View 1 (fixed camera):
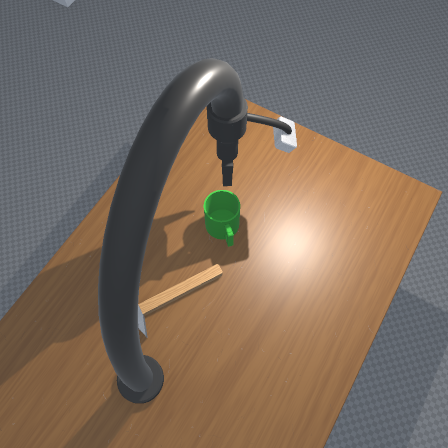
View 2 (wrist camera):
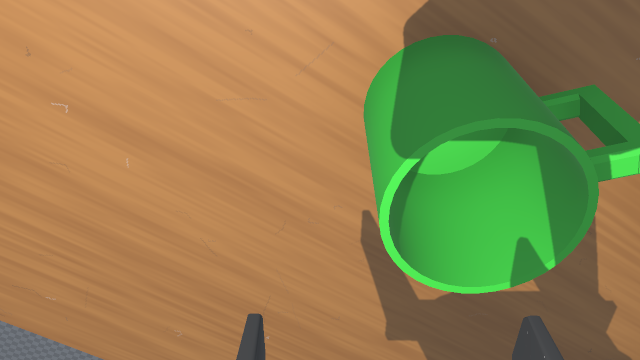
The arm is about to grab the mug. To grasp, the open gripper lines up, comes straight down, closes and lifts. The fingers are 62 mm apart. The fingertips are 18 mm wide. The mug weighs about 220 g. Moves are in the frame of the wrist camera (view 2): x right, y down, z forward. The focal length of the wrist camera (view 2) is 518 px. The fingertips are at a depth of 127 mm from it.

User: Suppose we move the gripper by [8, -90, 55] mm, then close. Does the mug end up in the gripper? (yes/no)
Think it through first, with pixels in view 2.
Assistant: Open fingertips: [303, 32] and [479, 33]
Their height above the table: 60 mm
Way in: clear.
Between the pads: nothing. They close 10 mm to the side of it.
Answer: no
